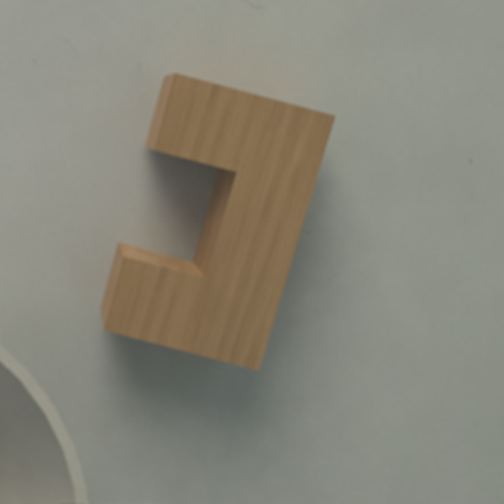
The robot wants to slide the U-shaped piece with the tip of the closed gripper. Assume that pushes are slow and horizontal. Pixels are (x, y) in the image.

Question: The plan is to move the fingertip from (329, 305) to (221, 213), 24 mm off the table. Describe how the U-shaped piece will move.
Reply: It slides along with almost no turn.
